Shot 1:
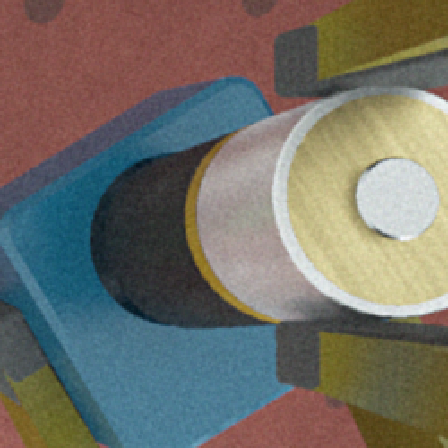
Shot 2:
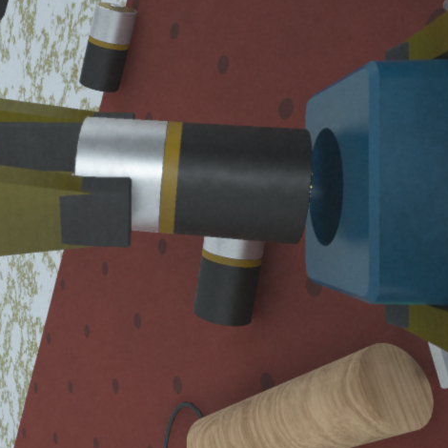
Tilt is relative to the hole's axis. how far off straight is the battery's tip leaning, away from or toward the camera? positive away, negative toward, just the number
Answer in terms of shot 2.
-6°

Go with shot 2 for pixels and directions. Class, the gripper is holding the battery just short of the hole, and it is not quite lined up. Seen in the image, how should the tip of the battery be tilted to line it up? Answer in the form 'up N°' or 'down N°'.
up 4°

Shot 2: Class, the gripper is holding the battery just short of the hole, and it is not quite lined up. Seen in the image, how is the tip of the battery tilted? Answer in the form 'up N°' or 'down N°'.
down 4°
